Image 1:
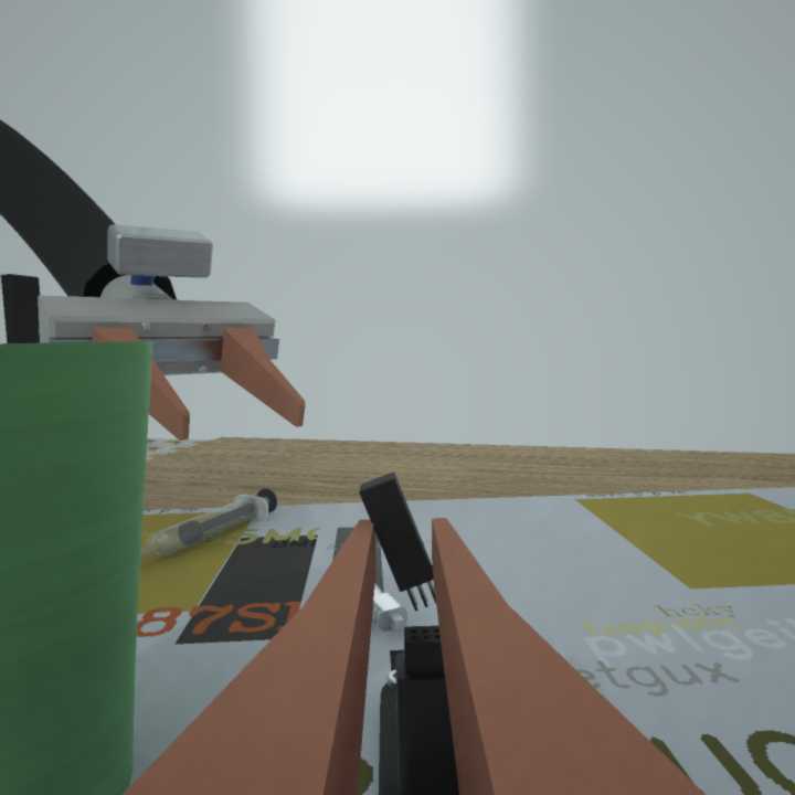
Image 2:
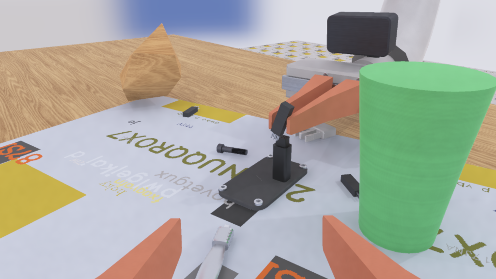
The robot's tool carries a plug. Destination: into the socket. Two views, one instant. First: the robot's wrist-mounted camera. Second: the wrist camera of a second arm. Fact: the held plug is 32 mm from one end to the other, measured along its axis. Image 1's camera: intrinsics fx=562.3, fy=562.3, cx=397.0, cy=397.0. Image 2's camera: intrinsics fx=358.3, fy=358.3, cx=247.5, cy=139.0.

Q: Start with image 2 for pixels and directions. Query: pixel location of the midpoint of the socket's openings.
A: (282, 136)
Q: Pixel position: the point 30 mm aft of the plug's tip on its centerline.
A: (287, 106)
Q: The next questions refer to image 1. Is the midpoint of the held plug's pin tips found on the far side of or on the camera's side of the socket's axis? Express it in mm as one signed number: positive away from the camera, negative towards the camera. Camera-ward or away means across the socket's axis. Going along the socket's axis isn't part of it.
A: 10.8
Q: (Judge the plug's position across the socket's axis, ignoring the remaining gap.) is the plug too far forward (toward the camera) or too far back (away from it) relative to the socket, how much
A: too far back, 10.8 mm
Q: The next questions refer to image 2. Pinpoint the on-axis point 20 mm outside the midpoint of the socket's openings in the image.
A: (283, 112)
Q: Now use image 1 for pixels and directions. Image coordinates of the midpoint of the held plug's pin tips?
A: (426, 603)
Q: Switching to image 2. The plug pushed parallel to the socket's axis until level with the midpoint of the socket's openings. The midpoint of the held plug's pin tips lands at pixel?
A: (274, 140)
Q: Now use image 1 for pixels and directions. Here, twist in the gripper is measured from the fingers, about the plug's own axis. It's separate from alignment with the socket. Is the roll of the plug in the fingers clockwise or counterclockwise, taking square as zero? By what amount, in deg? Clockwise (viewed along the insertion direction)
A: 0 degrees
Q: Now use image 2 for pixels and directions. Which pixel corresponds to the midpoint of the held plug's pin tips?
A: (274, 138)
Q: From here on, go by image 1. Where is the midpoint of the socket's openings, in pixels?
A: (425, 633)
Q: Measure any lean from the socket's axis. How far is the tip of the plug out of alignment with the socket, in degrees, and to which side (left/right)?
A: 20 degrees, right
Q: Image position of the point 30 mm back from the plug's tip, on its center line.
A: (379, 488)
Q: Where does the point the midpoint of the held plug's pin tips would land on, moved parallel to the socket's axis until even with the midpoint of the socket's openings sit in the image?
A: (426, 610)
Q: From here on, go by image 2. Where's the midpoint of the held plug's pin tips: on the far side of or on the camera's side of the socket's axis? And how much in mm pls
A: camera's side, 8.6 mm
